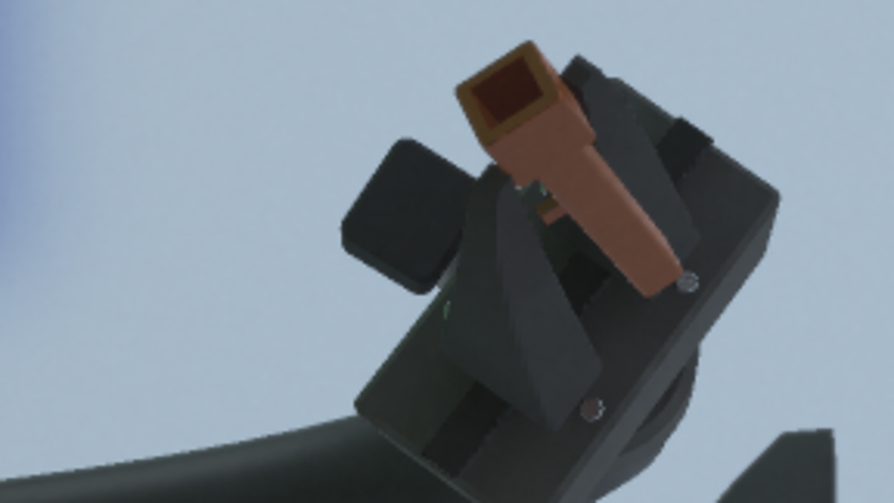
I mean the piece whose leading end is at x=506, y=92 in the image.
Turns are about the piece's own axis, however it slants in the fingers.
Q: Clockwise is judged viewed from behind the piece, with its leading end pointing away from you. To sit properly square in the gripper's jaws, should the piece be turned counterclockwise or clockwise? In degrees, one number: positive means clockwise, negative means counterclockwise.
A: +26
